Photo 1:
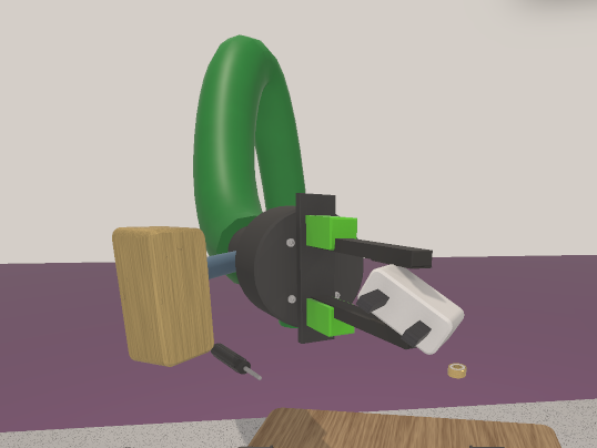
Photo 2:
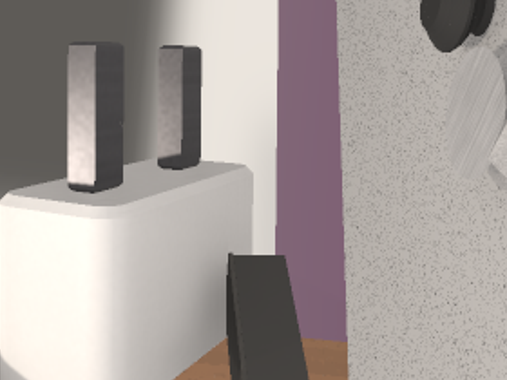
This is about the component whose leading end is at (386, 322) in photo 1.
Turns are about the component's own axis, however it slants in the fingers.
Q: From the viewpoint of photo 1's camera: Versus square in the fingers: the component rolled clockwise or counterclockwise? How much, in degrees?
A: 30 deg clockwise

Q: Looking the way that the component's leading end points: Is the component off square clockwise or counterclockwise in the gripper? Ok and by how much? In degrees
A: 30 deg counterclockwise

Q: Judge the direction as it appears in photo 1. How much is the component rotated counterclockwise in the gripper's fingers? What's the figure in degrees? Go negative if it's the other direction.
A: -30
